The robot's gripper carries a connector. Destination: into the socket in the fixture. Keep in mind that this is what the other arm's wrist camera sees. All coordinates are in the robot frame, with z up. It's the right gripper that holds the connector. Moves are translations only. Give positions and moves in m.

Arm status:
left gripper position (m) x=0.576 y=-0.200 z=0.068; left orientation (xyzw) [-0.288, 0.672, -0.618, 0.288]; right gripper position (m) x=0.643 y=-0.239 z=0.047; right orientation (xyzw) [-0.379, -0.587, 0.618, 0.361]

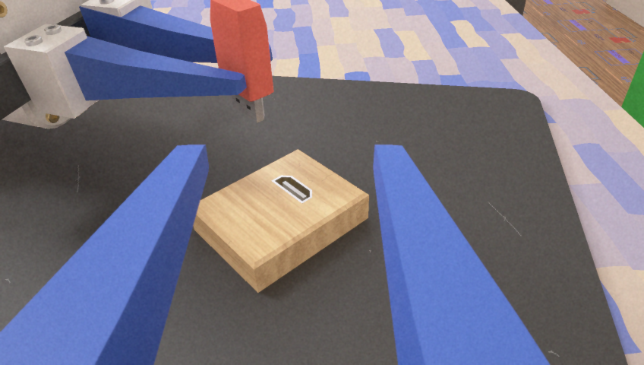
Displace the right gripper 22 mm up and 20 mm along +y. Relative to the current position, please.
x=0.000 y=0.020 z=0.022

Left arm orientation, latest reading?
[-0.288, 0.672, -0.618, 0.288]

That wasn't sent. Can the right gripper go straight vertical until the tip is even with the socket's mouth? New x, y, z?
x=0.643 y=-0.239 z=0.026
